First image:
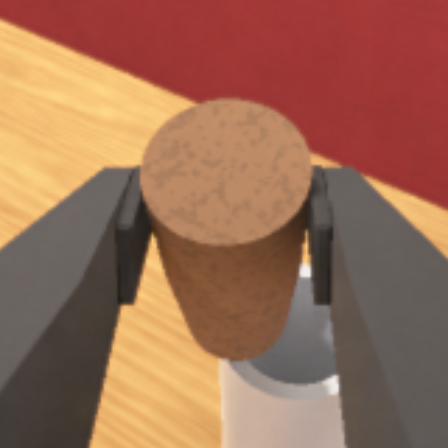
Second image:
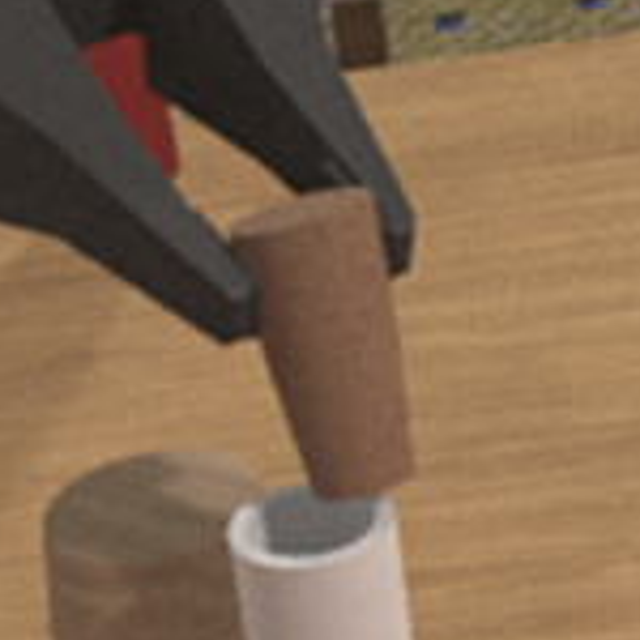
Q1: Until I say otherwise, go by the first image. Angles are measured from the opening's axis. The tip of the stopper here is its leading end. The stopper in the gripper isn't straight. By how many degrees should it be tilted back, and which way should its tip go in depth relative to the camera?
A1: 13°, tip toward the camera
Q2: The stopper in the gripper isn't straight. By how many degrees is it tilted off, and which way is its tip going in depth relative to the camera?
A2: 13°, tip away from the camera
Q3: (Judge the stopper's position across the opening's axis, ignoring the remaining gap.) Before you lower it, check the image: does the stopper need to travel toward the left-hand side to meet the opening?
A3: No
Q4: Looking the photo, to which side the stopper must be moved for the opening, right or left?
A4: Right
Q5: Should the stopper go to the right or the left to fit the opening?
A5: It should go to the right.
